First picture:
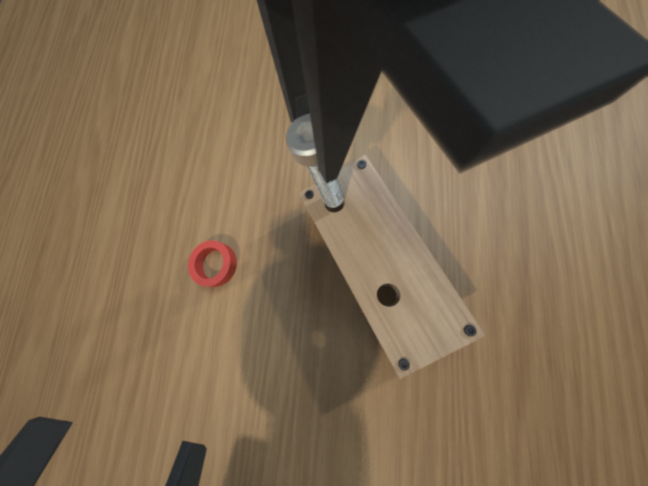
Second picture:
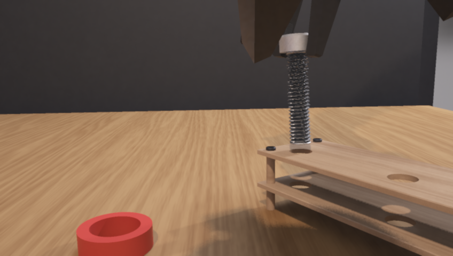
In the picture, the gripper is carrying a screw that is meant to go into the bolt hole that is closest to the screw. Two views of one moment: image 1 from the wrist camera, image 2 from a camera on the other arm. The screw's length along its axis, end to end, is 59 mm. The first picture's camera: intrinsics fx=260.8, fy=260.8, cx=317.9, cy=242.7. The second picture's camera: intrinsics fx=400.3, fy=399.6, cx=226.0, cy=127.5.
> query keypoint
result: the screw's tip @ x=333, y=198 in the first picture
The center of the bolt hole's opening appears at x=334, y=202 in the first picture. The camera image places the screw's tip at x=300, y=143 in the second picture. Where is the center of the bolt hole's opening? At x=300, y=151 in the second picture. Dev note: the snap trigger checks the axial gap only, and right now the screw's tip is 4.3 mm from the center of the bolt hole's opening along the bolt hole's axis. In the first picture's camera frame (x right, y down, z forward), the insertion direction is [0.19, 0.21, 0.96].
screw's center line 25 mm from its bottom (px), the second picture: x=298, y=98
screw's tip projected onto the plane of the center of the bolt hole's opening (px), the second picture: x=300, y=150
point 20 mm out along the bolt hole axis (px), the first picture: x=329, y=189

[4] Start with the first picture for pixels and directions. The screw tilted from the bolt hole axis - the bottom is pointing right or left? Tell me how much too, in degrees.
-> 1° right

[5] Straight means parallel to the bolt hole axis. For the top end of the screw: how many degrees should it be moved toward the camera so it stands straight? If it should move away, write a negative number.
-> +4°

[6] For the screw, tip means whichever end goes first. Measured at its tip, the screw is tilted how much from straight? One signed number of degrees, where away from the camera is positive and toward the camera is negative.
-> -4°
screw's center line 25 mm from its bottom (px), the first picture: x=325, y=177
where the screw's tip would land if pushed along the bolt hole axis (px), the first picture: x=334, y=201

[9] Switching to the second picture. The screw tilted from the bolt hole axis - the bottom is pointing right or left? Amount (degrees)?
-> 3° right

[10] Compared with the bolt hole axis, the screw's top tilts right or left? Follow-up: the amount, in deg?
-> 3° left
